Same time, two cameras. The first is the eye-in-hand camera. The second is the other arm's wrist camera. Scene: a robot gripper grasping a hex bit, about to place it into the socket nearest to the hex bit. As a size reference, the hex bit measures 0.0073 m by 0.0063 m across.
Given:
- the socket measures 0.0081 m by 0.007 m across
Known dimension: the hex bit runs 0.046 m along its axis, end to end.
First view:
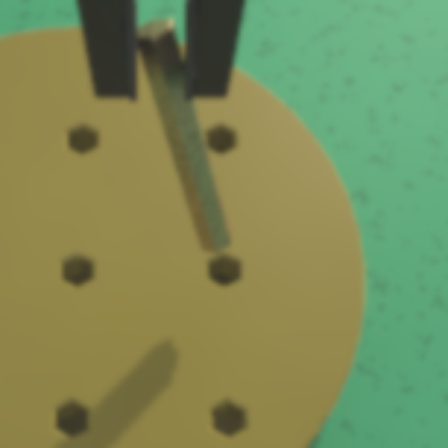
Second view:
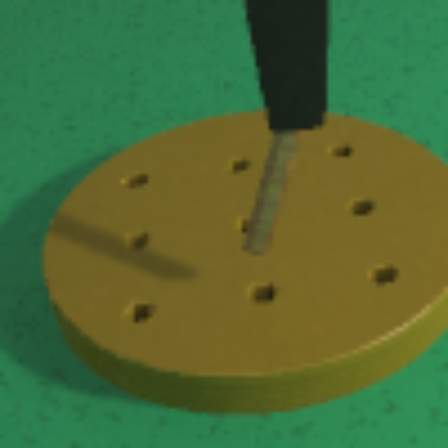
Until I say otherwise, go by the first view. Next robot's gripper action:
Tilt the hex bit's top 20° to the right and 20° nearer to the camera, pivoting on its leading end. Shift the hex bit 2.4 mm to the right and 0.6 mm further from the camera. Then guide it straight in.

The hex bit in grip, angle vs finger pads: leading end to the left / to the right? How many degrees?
right, 16°
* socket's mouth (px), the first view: (224, 270)
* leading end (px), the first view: (217, 243)
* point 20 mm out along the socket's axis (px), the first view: (232, 224)
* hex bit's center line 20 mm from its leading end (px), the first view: (193, 162)
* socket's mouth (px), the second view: (261, 292)
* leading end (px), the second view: (255, 251)
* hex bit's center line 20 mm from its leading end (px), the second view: (274, 182)
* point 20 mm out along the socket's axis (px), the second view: (254, 235)
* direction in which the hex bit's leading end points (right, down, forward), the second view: [-0.28, 0.91, 0.30]
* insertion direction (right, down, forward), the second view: [0.04, 0.77, 0.64]
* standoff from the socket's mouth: 12.7 mm
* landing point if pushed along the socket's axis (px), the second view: (260, 287)
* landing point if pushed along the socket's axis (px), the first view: (213, 271)
